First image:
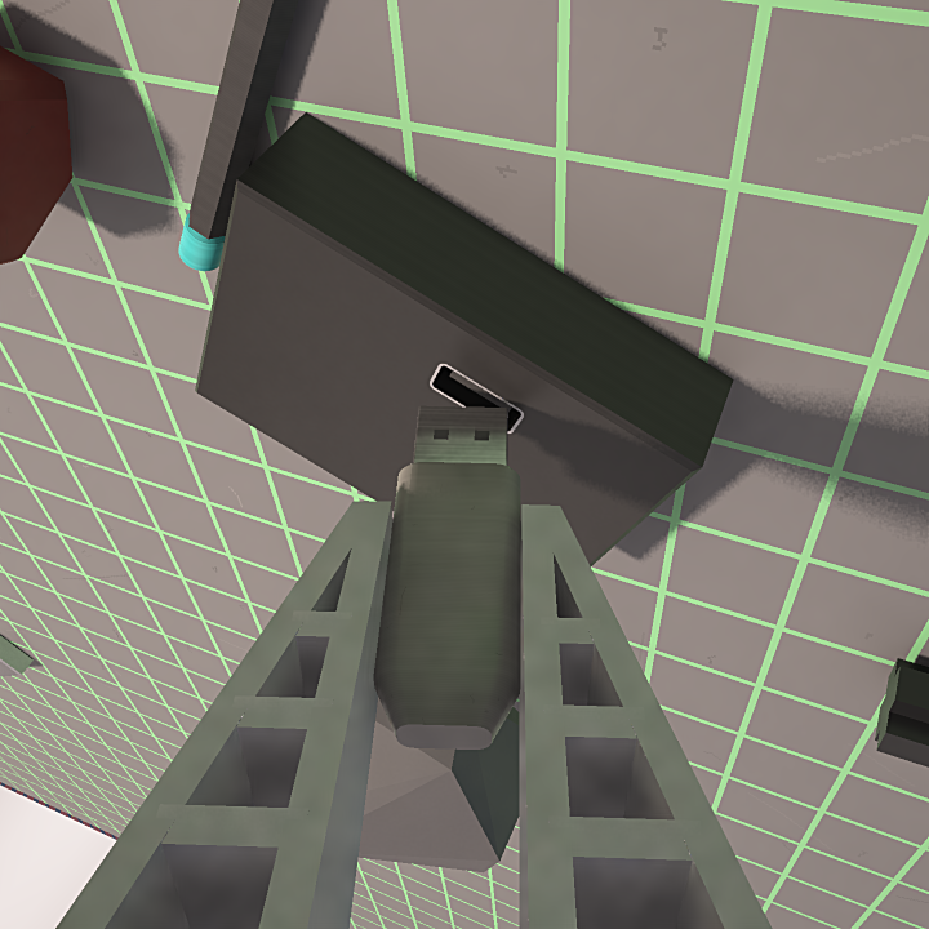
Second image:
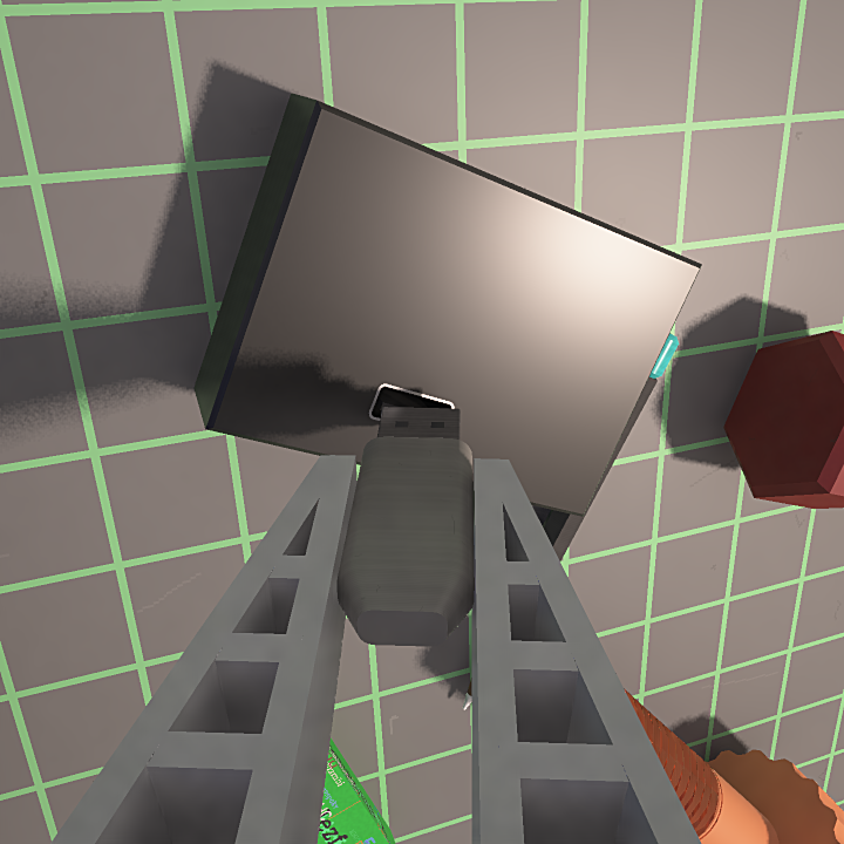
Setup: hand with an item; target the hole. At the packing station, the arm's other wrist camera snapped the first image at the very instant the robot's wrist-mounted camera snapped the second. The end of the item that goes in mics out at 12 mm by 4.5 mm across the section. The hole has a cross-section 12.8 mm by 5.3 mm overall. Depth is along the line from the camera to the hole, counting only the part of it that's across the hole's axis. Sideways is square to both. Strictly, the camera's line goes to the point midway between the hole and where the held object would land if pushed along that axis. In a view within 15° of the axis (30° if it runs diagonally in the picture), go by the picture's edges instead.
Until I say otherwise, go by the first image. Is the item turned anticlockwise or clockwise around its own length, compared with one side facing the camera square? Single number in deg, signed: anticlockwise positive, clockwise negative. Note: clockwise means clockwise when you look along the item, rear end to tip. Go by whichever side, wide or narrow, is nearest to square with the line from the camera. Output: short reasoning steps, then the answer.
Across its tip, its midline runs from [419, 417] to [507, 418]
Square to the camera, that would run from [419, 415] to [507, 420]
So it's rolled about 3° anticlockwise
So: 3

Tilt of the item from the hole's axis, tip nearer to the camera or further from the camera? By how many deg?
Further, 12 degrees

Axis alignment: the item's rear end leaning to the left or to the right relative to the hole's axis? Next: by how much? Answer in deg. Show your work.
Tip at [463, 418]
30 mm back along its center line: [452, 597]
If it were straight, that would be at [360, 591]
The difference has a component of 80.6 px to the right
At about 8.66 px/mm, that's 80.6 / 8.66 = 9.3 mm
Its rear end leans asin(9.3 / 30) = 18° that way, so its tip points to the left
So: Right, 18 degrees

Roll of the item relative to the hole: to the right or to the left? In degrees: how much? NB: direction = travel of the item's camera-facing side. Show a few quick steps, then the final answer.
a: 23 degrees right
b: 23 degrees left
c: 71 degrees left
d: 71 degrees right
Across its tip, its midline runs from [419, 417] to [507, 418]
Matched to the hole, that would run from [422, 404] to [503, 431]
So it's rolled about 23° to the left
So: b

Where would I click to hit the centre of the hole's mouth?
[476, 398]

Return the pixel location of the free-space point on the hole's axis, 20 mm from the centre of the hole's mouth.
[413, 504]

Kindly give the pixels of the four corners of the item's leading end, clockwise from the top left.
[418, 404], [508, 406], [507, 431], [420, 429]

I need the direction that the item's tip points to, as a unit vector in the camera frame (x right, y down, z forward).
[0.03, -0.71, 0.70]

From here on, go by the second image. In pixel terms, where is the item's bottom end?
[421, 420]

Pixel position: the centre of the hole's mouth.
[412, 410]

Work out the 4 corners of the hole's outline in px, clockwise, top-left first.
[381, 385], [452, 405], [440, 434], [370, 415]

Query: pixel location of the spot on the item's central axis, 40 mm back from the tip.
[406, 584]

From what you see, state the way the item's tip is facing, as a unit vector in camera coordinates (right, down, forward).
[0.03, -0.47, 0.88]

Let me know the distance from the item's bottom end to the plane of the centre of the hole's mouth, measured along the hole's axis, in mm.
4.0 mm

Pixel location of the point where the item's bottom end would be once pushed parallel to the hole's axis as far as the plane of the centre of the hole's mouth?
[413, 410]

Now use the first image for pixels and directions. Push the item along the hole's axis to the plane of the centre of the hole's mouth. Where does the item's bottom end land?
[475, 398]

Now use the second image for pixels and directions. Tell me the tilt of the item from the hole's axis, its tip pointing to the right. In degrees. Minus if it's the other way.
21

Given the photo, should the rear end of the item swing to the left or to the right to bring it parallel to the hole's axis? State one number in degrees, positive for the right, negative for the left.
21

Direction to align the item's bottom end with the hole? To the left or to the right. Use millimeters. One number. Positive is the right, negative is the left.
-0.2
